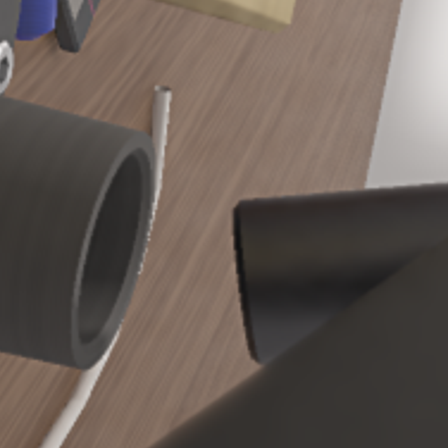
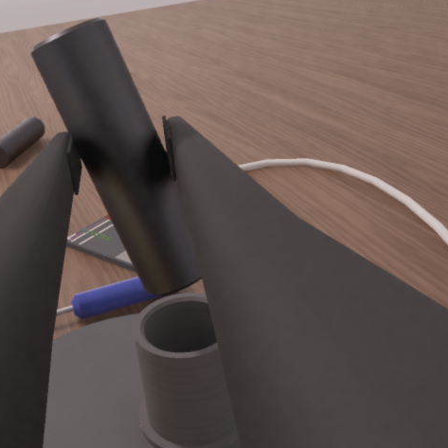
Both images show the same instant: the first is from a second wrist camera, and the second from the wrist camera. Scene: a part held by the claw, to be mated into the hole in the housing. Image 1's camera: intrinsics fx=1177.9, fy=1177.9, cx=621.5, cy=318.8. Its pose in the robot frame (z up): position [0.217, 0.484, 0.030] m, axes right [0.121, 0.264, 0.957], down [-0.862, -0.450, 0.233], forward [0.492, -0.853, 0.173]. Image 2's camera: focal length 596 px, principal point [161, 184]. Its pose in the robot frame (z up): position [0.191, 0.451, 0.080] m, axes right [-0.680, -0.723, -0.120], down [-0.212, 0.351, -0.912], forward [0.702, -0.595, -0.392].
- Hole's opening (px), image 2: [185, 322]
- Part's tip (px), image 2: [180, 276]
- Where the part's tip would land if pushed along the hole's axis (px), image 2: [186, 322]
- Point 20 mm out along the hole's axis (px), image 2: [174, 239]
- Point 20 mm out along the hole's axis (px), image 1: [336, 302]
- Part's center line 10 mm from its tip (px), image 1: [352, 272]
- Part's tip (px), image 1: [242, 284]
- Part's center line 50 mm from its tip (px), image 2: [73, 47]
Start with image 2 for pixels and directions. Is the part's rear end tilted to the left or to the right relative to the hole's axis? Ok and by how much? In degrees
Left, 17°
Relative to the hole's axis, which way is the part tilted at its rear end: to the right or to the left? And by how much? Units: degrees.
Left, 17°
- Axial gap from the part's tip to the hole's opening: 11 mm
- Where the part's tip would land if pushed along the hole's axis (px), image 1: [116, 254]
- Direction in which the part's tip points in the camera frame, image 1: [-0.96, 0.11, -0.24]
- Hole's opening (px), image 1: [116, 251]
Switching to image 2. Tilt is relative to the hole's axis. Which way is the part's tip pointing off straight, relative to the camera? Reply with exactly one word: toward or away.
toward
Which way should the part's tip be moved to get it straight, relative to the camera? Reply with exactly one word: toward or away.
away
